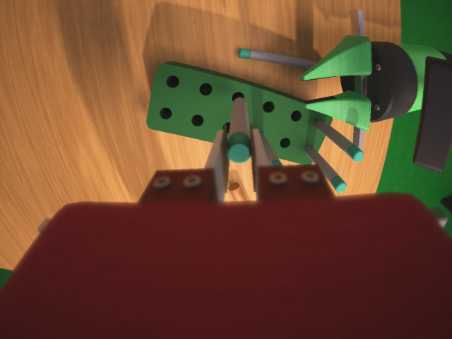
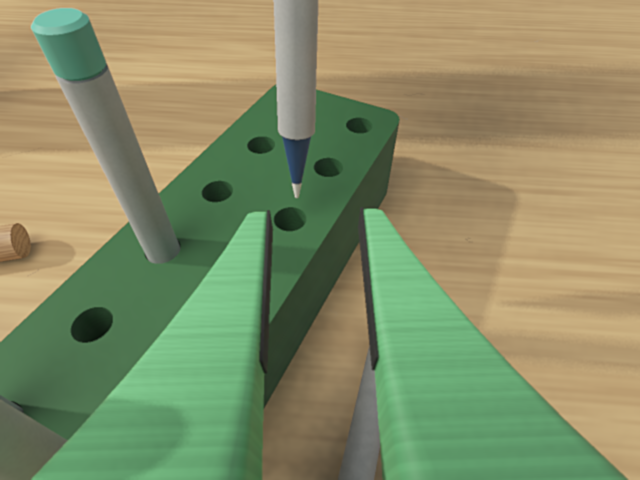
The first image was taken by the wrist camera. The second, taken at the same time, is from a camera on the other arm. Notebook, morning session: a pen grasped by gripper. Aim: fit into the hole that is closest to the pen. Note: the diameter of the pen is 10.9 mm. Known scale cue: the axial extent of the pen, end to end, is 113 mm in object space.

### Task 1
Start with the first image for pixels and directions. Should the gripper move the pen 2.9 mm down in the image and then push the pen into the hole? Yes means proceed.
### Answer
No. Tilt the pen's rear end 8° right, pivoting on its leading end. Then make that move, and guide it straight in.
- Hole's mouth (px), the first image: (238, 98)
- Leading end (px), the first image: (239, 97)
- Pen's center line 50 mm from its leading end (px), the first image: (239, 113)
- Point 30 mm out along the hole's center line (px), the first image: (243, 105)
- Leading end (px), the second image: (296, 196)
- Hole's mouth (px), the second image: (290, 219)
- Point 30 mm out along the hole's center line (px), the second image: (285, 152)
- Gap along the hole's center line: 11.3 mm
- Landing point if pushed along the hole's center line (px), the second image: (298, 219)
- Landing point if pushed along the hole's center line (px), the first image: (238, 95)
